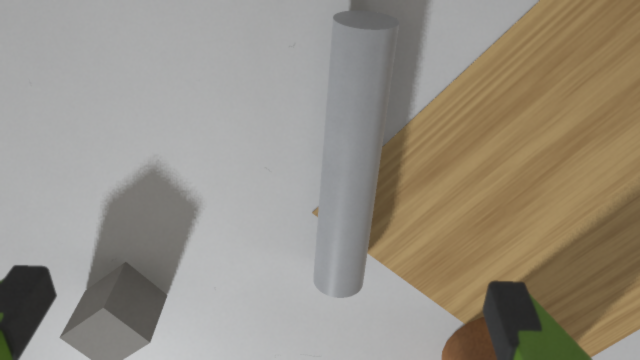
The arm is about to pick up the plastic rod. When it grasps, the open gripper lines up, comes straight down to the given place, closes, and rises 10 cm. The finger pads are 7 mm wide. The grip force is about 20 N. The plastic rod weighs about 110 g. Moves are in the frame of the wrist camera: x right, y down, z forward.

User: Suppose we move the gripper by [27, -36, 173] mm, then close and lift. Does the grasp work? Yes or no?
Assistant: Yes
